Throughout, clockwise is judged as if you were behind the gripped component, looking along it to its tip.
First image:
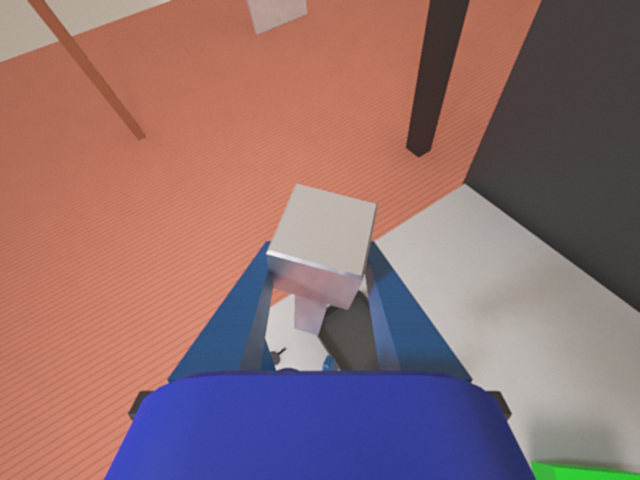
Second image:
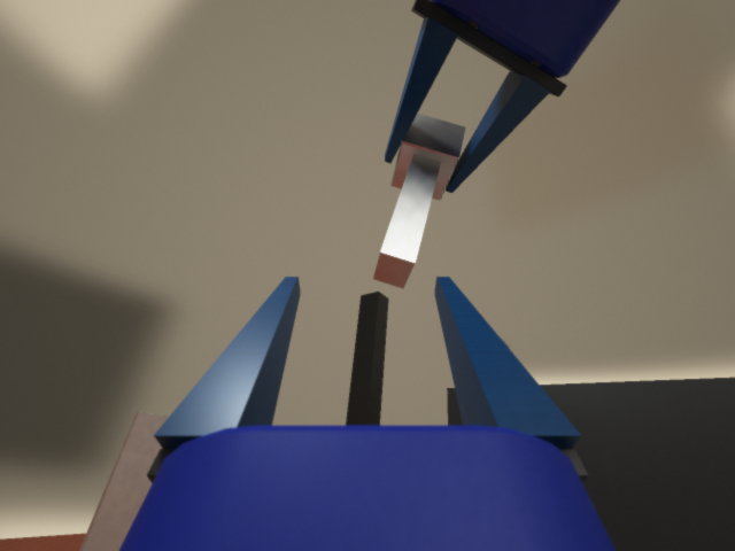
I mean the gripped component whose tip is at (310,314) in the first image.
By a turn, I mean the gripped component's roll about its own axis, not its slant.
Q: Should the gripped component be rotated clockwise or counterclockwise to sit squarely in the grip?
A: Counterclockwise
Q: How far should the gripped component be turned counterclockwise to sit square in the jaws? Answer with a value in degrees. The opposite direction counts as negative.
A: +15
